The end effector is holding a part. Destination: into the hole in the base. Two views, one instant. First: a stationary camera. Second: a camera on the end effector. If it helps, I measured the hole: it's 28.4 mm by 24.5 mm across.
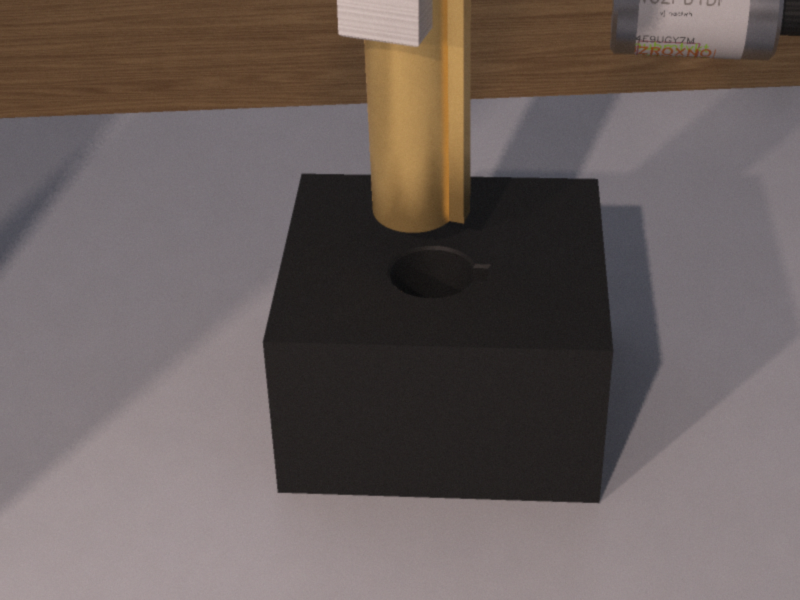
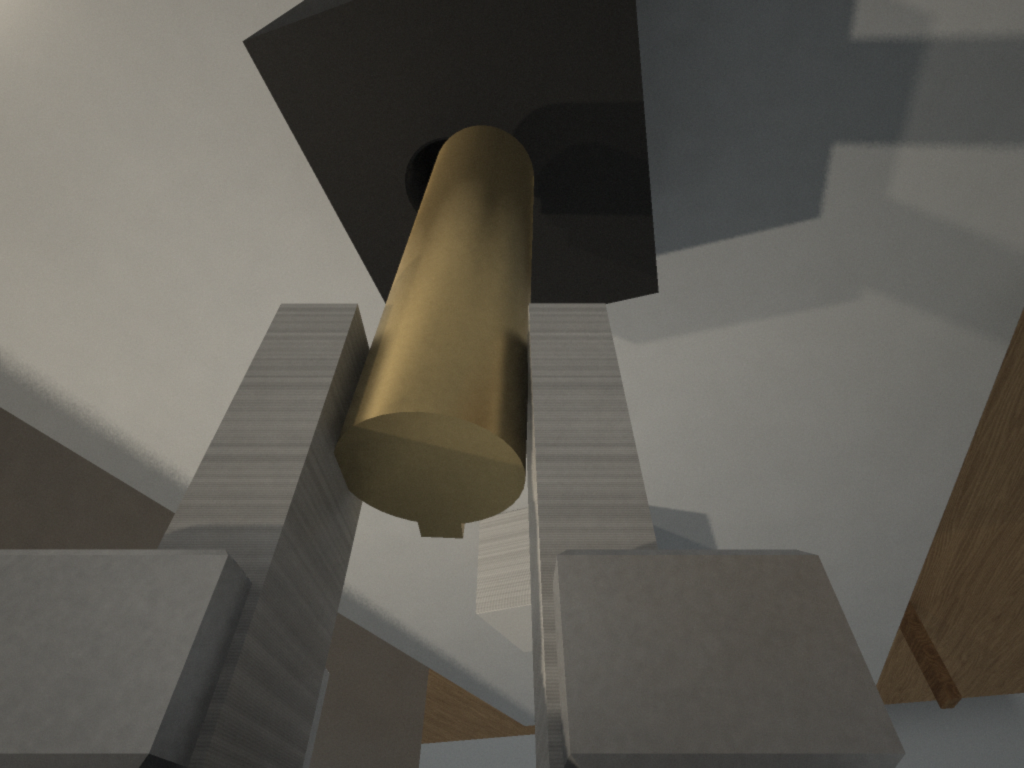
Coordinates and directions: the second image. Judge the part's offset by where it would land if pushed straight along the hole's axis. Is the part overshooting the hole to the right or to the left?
right
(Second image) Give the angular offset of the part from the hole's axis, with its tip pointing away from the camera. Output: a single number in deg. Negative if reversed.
-0.7
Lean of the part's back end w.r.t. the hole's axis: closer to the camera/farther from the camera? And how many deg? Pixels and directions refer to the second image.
Farther, 0.7°
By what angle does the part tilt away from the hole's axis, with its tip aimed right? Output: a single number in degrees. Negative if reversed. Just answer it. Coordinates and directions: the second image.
2.4
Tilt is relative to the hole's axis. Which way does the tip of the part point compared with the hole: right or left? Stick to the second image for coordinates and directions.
Right
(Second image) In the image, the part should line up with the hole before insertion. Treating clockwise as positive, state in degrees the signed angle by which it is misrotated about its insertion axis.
+15.5°
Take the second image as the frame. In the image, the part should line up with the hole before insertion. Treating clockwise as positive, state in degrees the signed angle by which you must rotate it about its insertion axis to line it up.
-15.5°
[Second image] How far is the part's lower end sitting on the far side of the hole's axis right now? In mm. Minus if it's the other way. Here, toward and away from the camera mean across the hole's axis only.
-10
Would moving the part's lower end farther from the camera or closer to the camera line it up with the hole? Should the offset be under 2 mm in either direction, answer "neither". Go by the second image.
Farther
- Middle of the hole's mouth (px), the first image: (432, 271)
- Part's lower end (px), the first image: (414, 207)
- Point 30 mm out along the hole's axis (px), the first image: (431, 183)
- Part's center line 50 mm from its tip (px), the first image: (410, 55)
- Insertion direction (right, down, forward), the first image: [0.02, 0.80, 0.60]
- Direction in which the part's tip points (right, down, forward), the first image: [0.03, 0.77, 0.63]
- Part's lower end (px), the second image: (484, 178)
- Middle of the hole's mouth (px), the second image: (452, 187)
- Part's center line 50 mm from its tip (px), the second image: (462, 299)
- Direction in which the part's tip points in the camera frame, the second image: [0.05, -0.73, 0.69]
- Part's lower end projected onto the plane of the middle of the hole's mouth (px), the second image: (486, 155)
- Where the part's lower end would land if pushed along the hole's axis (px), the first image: (414, 248)
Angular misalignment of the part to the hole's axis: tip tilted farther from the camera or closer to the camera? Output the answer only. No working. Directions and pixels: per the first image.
Farther
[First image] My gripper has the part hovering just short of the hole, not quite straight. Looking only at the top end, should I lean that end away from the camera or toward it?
Away from the camera.
